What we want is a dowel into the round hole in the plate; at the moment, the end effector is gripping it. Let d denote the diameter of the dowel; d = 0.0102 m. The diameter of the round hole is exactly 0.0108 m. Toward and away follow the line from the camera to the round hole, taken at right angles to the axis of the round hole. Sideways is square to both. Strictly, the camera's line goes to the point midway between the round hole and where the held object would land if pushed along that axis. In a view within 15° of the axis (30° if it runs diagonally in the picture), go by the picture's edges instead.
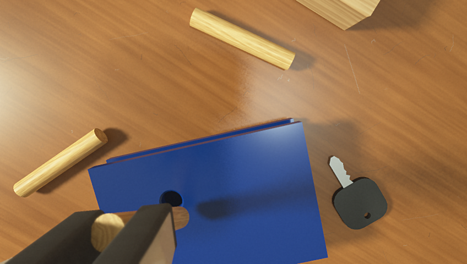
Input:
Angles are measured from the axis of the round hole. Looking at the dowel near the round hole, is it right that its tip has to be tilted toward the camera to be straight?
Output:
Yes

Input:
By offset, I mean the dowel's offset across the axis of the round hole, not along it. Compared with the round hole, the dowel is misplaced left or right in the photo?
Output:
Right

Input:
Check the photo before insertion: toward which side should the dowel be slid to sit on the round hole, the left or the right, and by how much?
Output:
The left, 6.9 mm

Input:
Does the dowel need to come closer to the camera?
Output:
Yes.

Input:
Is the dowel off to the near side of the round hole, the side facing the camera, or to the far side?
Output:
far

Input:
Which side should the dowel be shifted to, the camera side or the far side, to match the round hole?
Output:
The camera side, 1.1 mm.

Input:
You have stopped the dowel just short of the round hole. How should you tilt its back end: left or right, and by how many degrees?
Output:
Right, 17°
